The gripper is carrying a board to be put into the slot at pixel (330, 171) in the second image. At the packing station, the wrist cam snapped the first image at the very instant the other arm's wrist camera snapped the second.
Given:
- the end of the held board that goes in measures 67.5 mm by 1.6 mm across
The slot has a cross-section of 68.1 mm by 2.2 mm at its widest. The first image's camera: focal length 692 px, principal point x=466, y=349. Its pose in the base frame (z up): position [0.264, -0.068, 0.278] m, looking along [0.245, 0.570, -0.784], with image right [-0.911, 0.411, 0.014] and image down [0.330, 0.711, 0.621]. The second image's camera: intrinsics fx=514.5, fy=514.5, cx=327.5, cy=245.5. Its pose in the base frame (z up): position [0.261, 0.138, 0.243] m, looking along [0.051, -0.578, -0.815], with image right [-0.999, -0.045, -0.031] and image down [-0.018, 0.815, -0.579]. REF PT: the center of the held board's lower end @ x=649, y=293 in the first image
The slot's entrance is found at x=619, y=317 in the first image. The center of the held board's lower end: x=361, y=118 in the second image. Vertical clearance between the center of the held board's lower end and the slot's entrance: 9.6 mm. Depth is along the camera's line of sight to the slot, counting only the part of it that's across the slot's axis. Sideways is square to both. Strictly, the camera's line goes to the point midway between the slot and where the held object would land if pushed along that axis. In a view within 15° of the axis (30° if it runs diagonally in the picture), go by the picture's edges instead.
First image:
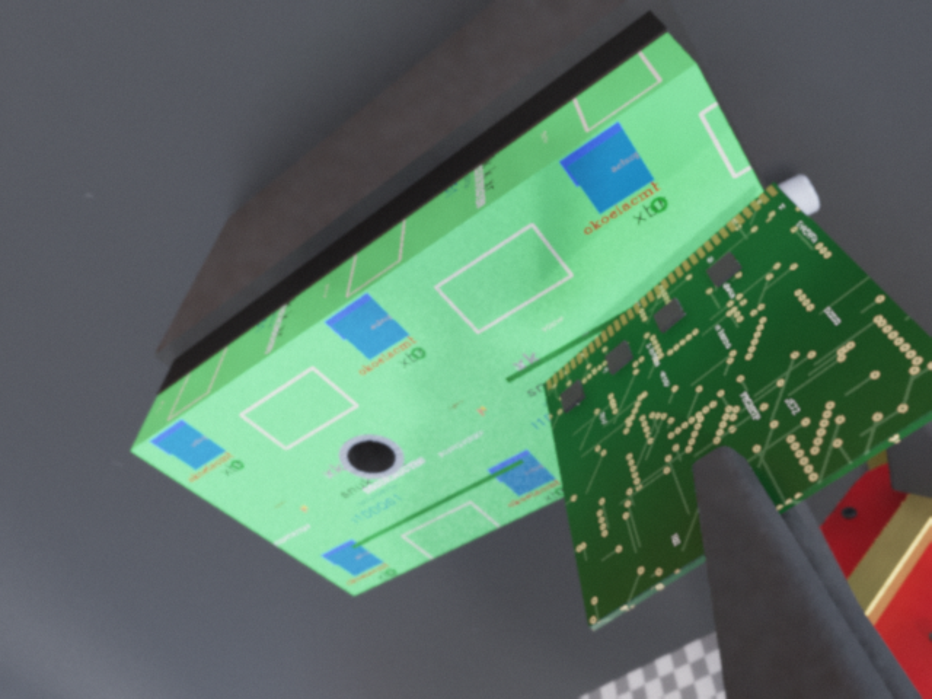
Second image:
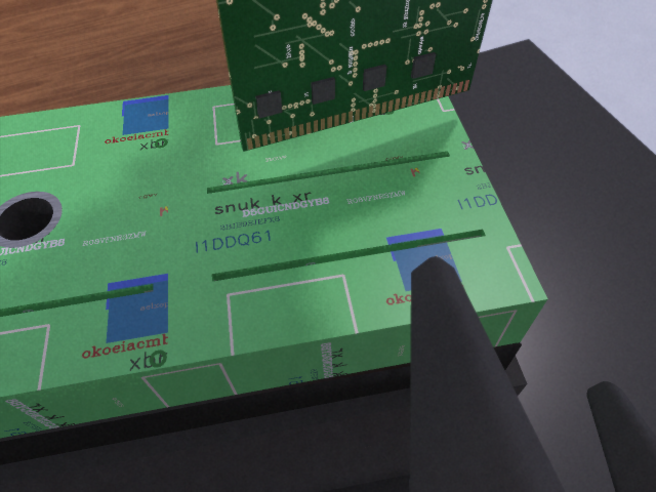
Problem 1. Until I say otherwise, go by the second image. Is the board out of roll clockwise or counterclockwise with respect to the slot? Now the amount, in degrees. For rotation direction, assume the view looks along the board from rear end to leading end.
Counterclockwise, 12.5°

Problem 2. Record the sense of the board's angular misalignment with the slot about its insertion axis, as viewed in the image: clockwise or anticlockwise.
anticlockwise

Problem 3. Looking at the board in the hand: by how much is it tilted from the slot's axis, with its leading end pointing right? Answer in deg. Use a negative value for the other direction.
-1.9

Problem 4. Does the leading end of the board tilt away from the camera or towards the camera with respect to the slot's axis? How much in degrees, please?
Towards, 2.1°

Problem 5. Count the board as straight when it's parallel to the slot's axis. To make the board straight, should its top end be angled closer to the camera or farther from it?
It should be angled closer to the camera.

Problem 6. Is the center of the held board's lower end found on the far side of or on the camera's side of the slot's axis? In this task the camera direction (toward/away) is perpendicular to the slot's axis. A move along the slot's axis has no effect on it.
Far side
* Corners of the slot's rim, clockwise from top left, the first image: x=506, y=377, x=745, y=242, x=748, y=248, x=511, y=382
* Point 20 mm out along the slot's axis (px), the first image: x=636, y=369
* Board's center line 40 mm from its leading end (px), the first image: x=704, y=410
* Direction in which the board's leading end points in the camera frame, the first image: [-0.03, -0.58, 0.81]
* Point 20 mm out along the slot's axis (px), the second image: x=328, y=114
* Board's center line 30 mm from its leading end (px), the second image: x=368, y=11
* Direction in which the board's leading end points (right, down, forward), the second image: [0.00, 0.61, 0.79]
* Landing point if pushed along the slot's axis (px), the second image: x=360, y=144
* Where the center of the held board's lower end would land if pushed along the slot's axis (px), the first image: x=640, y=270
